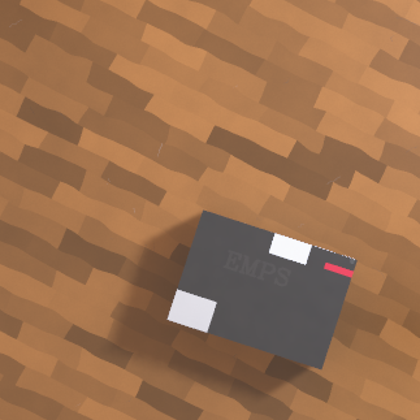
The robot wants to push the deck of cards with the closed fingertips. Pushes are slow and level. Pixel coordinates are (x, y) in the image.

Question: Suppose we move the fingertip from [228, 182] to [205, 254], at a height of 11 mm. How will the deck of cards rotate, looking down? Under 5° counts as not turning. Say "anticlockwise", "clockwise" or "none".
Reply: anticlockwise
